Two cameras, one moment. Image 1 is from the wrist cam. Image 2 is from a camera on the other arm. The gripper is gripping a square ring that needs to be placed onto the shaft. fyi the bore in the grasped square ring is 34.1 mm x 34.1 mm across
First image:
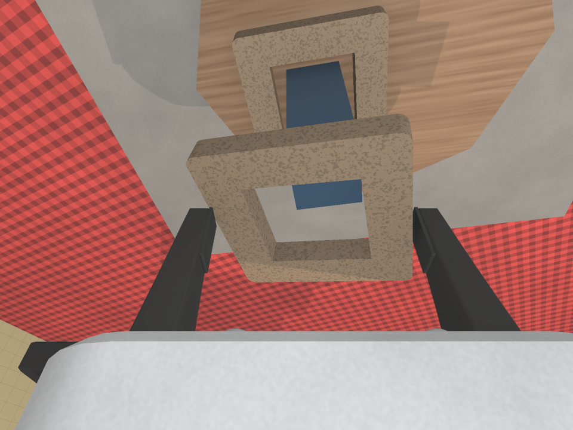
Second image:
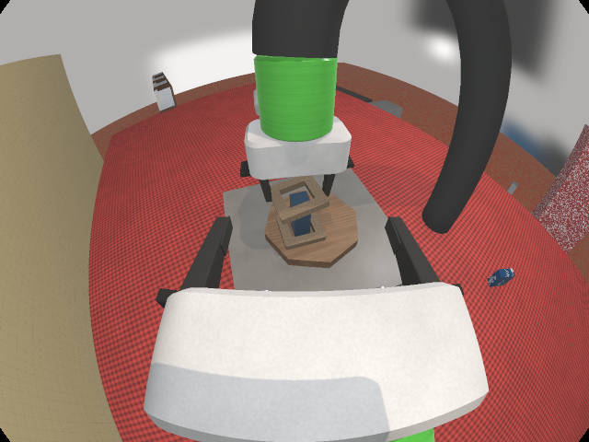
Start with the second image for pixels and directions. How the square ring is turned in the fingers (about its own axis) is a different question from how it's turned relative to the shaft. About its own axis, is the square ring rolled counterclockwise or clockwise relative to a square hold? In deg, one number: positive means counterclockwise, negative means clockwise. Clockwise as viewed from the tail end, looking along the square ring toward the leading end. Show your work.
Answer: Across its leading end, its midline runs from (275, 207) to (319, 190)
Square in the fingers, that would run from (274, 203) to (321, 194)
So it's rolled about 14° counterclockwise
So: 14
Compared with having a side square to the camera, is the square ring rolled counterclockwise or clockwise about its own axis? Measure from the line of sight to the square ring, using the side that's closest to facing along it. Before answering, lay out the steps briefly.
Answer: Across its leading end, its midline runs from (275, 207) to (319, 190)
Square to the camera, that would run from (274, 204) to (321, 193)
So it's rolled about 12° counterclockwise
So: counterclockwise
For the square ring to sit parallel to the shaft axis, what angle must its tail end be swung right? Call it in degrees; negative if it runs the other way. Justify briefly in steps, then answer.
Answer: Leading end at (297, 198)
10 mm back along its center line: (296, 193)
If it were straight, that would be at (297, 192)
The difference has a component of 1.2 px left
At about 0.83 px/mm, that's 1.2 / 0.83 = 1.4 mm
Its tail end leans asin(1.4 / 10) = 8° that way, so its leading end points right
So: 8
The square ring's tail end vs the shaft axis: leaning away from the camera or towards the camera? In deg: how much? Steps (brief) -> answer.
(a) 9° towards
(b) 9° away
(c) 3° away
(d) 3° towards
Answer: Leading end at (297, 198)
10 mm back along its center line: (296, 193)
If it were straight, that would be at (297, 192)
The difference has a component of 0.3 px towards the camera
At about 0.56 px/mm, that's 0.3 / 0.56 = 0.5 mm
Its tail end leans asin(0.5 / 10) = 3° that way, so its leading end points away from the camera
So: d
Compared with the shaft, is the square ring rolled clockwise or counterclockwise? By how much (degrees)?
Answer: 4° counterclockwise
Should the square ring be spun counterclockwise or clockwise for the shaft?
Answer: Clockwise
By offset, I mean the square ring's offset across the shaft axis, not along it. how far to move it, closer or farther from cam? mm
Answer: farther, 6.8 mm
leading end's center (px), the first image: (312, 206)
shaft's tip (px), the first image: (326, 180)
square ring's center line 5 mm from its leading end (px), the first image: (311, 217)
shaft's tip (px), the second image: (300, 198)
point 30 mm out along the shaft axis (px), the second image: (300, 179)
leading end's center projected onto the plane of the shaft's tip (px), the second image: (297, 201)
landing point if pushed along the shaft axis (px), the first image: (312, 195)
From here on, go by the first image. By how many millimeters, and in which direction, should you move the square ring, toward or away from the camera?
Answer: 5.6 mm toward the camera
